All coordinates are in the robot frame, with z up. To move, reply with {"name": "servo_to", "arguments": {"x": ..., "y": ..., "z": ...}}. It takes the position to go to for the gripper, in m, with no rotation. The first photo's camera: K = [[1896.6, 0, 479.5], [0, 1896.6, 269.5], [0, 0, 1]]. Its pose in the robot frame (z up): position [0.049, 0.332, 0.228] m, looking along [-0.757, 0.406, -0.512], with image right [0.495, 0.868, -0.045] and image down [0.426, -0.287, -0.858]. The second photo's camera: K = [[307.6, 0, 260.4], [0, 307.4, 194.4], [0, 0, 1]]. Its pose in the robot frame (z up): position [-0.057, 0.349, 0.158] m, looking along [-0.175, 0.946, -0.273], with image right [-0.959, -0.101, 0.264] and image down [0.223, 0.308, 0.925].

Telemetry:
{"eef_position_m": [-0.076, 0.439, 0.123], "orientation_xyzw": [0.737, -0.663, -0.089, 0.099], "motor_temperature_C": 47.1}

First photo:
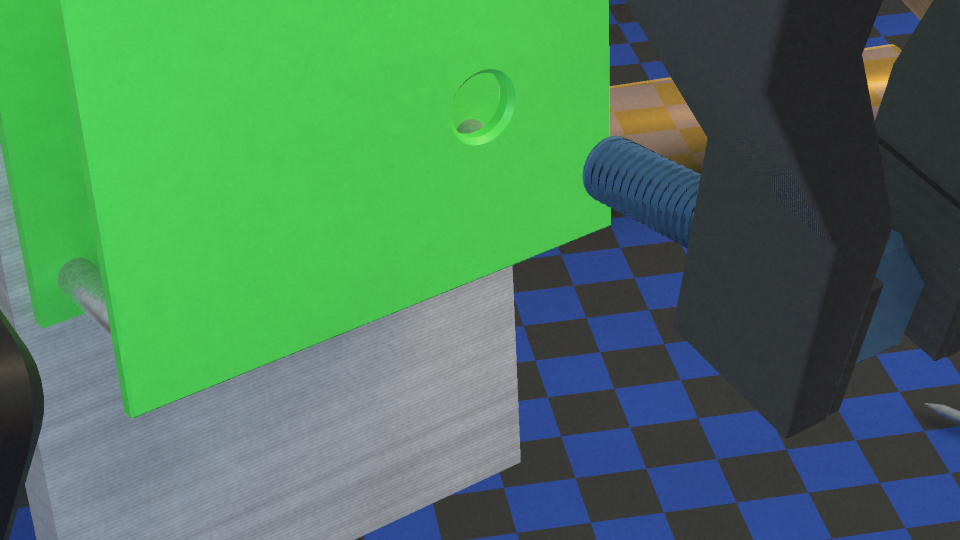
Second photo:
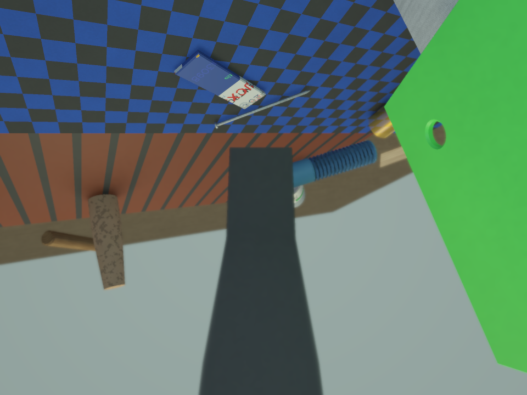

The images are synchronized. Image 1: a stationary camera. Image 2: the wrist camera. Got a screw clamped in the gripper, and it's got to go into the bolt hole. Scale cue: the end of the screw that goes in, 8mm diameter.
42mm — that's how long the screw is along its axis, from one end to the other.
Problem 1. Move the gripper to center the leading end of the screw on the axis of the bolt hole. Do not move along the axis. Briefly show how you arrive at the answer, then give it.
Now at [-0.076, 0.439, 0.123]
Move by [0.000, -0.003, 0.001]
x: -0.076 + 0.000 = -0.076
y: 0.439 - 0.003 = 0.436
z: 0.123 + 0.001 = 0.124
=> {"name": "servo_to", "arguments": {"x": -0.076, "y": 0.436, "z": 0.124}}

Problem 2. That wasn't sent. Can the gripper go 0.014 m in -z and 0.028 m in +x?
{"name": "servo_to", "arguments": {"x": -0.048, "y": 0.439, "z": 0.109}}
